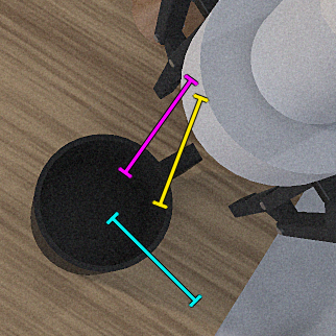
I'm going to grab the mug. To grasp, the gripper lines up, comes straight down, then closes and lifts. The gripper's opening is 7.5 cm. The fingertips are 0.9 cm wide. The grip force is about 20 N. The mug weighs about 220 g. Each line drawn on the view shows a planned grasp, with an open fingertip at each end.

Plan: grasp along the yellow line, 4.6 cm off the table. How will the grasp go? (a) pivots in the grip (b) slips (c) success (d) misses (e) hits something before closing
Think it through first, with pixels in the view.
Open fingertips: (160, 204) and (200, 98)
Way in: a finger hits the mug at (171, 195).
Answer: e
